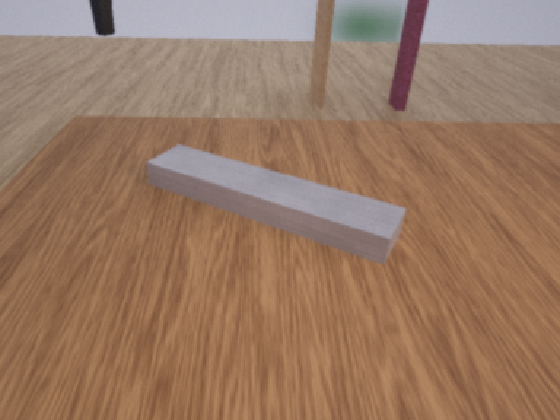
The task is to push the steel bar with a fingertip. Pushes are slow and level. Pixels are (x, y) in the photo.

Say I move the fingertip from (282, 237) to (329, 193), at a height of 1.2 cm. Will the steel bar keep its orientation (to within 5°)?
No
